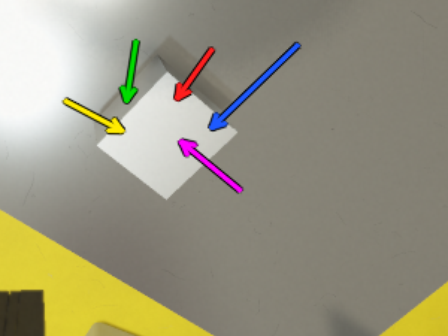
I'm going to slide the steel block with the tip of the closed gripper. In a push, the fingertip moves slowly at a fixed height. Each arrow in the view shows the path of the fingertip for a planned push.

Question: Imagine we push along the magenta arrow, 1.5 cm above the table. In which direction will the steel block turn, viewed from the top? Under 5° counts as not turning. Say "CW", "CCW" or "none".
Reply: none
